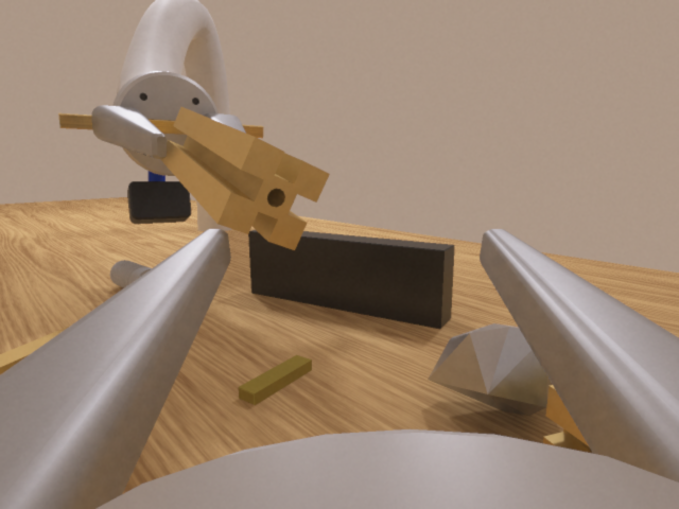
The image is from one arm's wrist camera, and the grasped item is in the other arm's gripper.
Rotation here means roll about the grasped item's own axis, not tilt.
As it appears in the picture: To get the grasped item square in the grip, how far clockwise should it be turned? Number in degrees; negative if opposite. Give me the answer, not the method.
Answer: -22
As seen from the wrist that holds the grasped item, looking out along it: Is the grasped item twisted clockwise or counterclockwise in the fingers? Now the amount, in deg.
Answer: 22 degrees counterclockwise
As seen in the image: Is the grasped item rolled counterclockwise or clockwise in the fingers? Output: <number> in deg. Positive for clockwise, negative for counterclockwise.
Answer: 22
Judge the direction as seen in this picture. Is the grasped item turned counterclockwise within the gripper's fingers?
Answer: No
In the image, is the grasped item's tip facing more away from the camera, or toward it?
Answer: Toward
